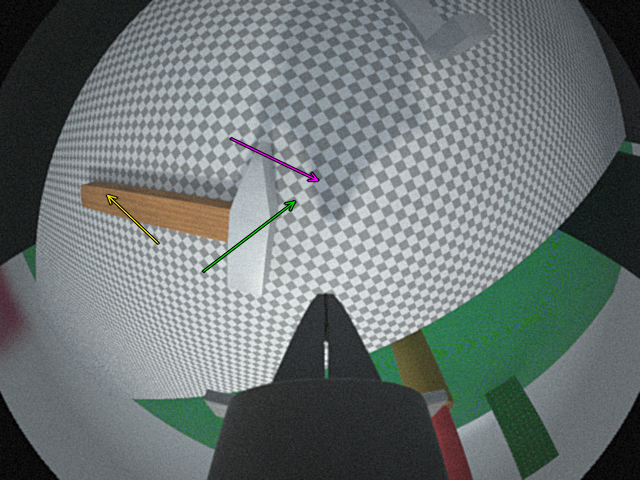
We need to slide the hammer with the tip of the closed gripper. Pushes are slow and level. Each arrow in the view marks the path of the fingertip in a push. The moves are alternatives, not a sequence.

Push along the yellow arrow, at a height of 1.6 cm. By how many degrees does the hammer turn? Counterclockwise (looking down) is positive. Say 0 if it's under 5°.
-9

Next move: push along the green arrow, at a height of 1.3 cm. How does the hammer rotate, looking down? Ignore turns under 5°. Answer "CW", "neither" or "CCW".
CCW
